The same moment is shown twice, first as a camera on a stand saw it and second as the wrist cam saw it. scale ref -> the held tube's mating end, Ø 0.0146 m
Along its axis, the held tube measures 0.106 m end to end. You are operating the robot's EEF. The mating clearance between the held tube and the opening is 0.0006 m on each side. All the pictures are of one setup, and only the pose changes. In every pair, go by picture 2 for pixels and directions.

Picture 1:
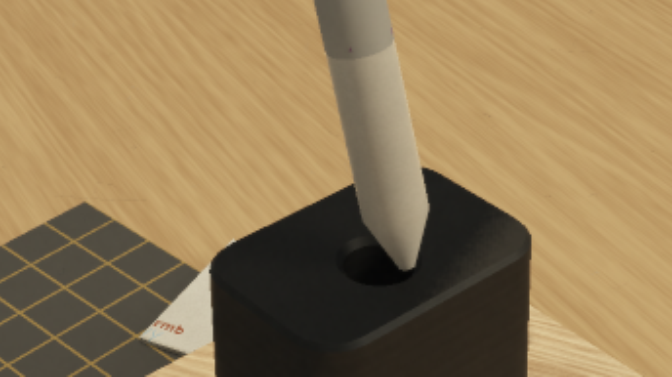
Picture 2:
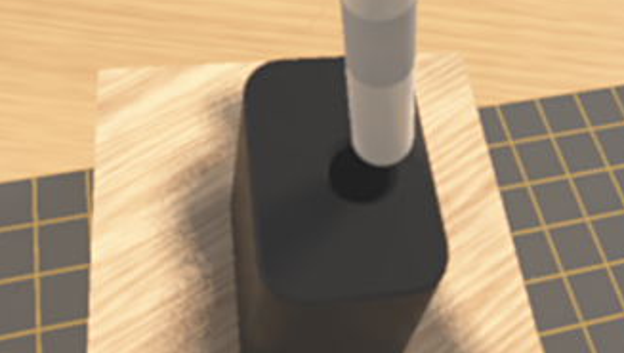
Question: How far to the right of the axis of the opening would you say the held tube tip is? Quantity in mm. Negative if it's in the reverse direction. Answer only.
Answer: 4.4
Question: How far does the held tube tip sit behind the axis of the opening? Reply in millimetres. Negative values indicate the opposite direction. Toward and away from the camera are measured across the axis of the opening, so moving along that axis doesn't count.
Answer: 5.0
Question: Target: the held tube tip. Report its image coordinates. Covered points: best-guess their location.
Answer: (383, 158)
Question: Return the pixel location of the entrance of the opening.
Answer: (360, 170)
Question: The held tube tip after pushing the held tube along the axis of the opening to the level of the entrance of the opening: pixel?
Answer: (382, 159)

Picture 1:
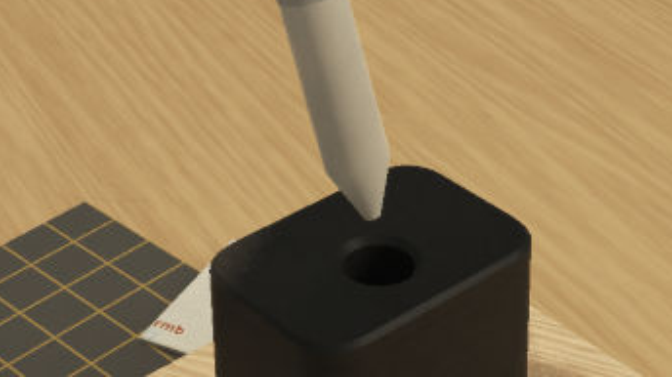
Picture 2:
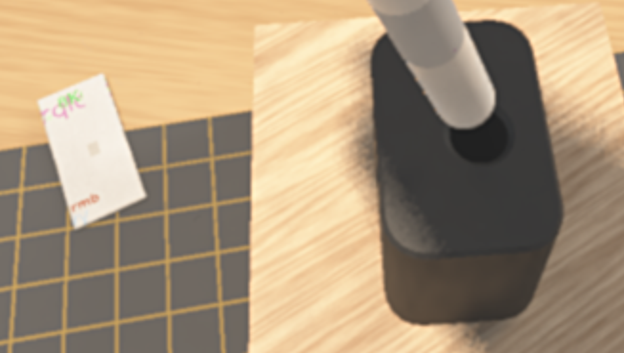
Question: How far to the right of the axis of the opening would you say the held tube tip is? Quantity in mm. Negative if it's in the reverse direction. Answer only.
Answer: -1.9
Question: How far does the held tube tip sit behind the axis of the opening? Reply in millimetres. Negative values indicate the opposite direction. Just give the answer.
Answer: -0.6
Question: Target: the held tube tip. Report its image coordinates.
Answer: (474, 116)
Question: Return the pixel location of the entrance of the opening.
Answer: (479, 132)
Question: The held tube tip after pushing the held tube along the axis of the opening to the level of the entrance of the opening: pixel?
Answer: (471, 133)

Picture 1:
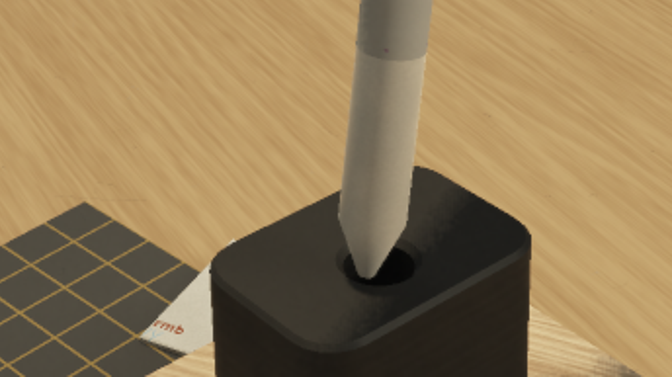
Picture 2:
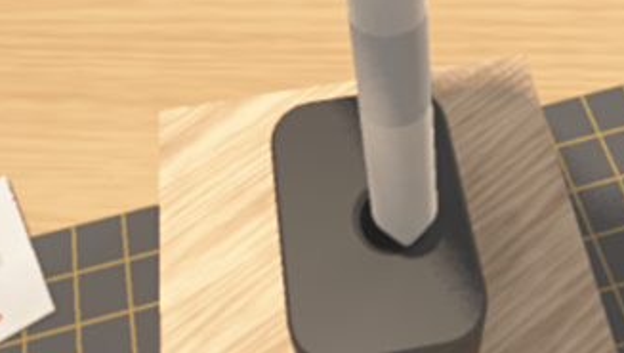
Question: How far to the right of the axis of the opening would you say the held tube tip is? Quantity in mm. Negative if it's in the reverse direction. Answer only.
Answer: 3.5
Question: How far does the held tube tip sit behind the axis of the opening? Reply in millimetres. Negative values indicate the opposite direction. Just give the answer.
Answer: -5.6
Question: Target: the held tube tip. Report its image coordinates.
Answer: (406, 237)
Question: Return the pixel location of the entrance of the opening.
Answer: (391, 216)
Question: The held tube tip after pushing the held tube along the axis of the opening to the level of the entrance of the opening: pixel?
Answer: (406, 238)
